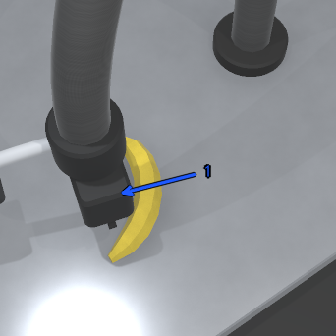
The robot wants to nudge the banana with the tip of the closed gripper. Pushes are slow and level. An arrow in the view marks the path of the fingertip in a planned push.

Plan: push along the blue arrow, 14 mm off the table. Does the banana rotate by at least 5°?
Yes
